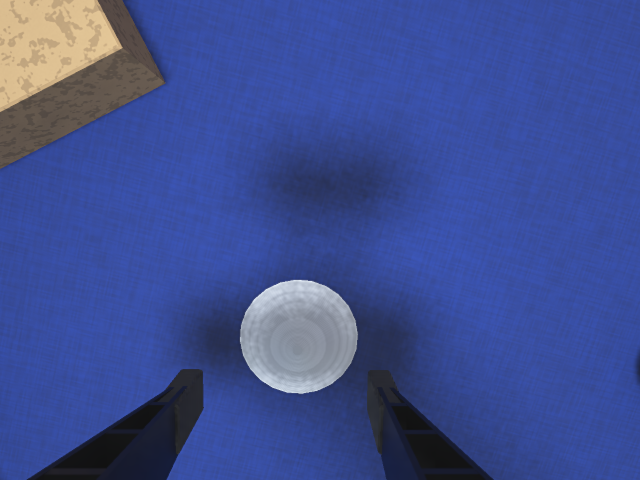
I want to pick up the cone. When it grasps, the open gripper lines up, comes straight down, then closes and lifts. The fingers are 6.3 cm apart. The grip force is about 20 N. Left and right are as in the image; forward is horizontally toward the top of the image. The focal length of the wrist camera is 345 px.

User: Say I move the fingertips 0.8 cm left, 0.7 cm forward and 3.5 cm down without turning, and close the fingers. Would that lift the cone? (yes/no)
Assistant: no
